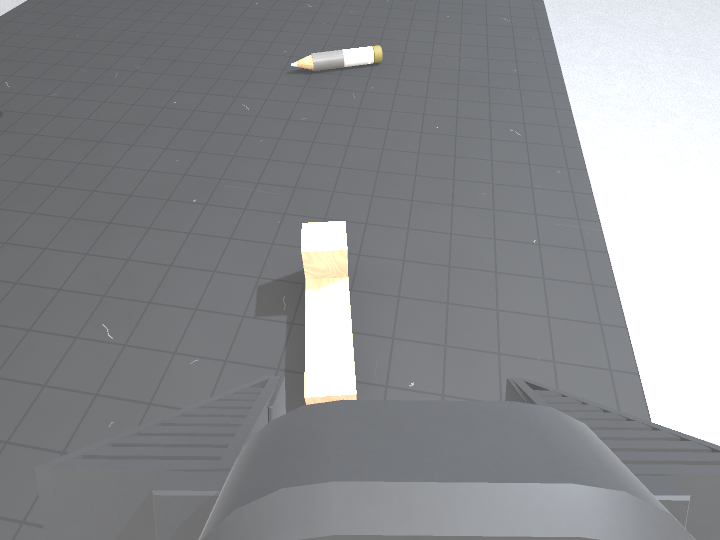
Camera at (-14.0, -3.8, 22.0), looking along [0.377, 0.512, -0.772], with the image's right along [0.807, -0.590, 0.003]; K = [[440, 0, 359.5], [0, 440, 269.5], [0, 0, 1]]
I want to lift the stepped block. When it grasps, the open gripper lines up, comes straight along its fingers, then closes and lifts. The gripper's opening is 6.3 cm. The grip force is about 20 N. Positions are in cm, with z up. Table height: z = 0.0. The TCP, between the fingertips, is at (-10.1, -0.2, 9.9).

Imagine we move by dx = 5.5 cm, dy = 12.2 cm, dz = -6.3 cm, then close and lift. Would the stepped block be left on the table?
No

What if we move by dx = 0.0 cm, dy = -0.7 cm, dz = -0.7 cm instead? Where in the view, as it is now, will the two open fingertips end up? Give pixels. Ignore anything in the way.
(300, 426) and (515, 428)

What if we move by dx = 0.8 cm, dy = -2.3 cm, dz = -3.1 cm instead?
(355, 478) and (551, 479)

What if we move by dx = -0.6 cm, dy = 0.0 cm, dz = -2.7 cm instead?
(280, 442) and (471, 444)

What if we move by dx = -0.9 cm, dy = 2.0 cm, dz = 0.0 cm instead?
(225, 365) and (433, 367)
